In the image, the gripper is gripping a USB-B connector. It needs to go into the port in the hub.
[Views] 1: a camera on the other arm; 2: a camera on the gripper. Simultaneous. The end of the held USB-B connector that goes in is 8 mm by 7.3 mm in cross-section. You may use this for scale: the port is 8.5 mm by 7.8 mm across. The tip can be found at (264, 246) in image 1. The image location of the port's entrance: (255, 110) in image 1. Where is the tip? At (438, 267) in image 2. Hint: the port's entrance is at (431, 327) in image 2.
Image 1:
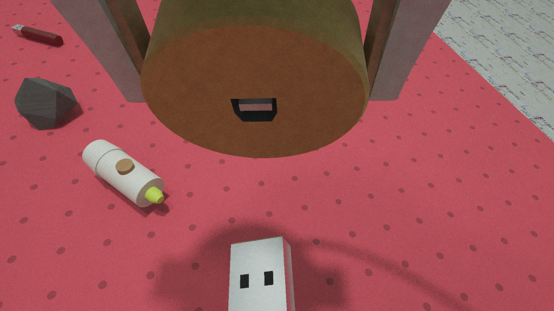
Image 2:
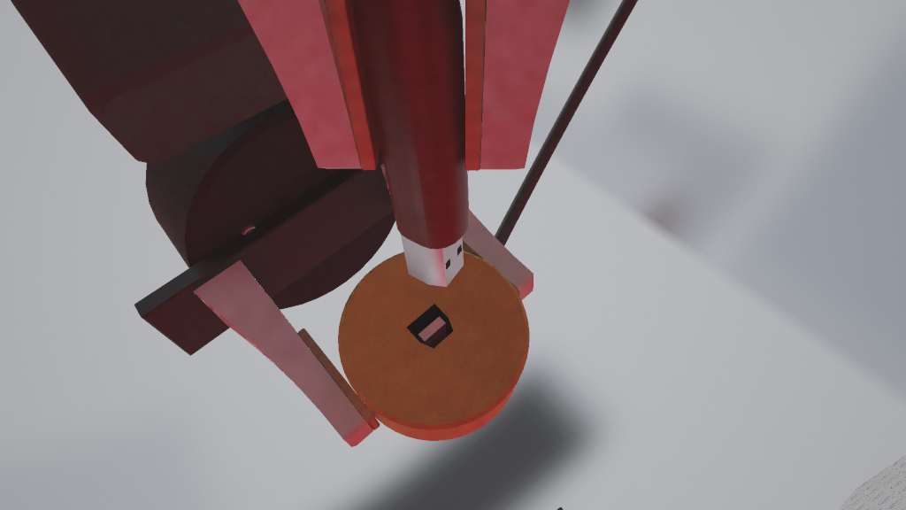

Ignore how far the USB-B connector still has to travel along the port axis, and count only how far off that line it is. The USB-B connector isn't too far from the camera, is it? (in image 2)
Yes, it is.
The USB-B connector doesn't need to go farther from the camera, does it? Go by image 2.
No, it doesn't.
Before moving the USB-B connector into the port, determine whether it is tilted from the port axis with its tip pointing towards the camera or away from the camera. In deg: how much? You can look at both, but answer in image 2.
towards, 9°
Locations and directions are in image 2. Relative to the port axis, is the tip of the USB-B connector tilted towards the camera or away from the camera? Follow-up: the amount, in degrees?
towards, 9°
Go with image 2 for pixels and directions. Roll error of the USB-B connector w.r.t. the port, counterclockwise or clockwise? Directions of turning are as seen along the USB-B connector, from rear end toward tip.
counterclockwise
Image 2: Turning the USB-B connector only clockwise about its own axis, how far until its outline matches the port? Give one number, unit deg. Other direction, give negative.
14
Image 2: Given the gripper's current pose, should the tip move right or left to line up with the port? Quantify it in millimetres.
left, 2.1 mm
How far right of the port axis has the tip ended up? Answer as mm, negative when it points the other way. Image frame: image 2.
2.1
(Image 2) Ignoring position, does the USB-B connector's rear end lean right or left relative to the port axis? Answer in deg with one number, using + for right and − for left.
-2
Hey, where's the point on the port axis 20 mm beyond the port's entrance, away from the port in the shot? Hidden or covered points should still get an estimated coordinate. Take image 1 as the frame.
(249, 210)
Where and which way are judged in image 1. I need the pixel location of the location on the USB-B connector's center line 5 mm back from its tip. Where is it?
(265, 280)
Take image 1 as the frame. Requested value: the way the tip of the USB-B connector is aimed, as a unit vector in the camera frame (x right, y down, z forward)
[-0.04, -0.81, 0.58]
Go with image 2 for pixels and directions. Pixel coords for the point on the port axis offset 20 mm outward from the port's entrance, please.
(428, 290)
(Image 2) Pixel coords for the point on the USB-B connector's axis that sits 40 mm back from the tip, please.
(413, 63)
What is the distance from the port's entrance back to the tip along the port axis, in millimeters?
25.7 mm
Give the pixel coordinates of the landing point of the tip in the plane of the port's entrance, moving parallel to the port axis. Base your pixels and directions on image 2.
(440, 319)
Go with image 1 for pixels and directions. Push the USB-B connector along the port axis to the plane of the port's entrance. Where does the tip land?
(269, 110)
